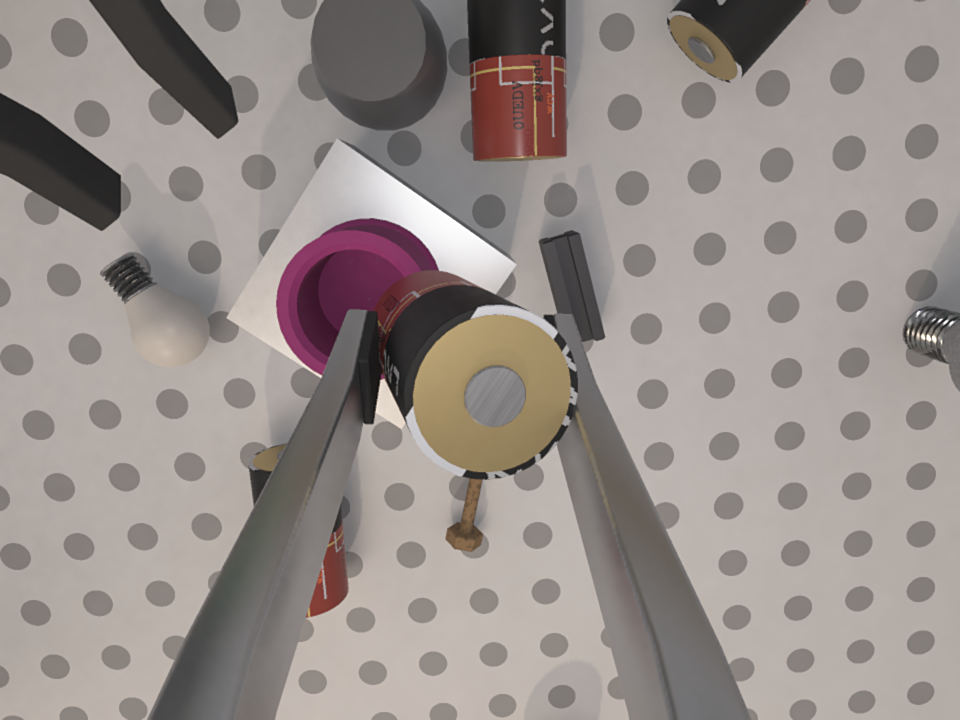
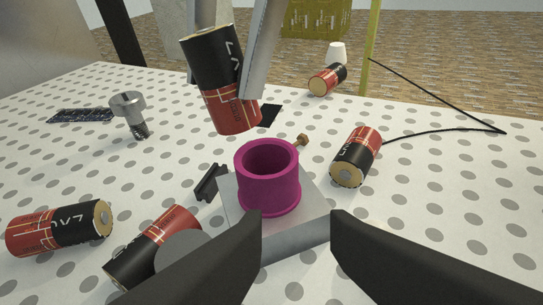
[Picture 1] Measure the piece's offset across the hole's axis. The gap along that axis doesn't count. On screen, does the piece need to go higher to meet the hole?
Yes
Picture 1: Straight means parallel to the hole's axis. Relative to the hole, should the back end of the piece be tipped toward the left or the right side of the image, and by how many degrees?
Toward the left side, 13 degrees
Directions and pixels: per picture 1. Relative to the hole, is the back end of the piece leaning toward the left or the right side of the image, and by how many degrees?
Toward the right side, 13 degrees
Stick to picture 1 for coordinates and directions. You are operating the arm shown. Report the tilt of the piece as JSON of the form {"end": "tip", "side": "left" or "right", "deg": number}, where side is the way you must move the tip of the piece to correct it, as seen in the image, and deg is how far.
{"end": "tip", "side": "right", "deg": 13}
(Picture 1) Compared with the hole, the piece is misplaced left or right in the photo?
Right
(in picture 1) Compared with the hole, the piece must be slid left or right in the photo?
Left
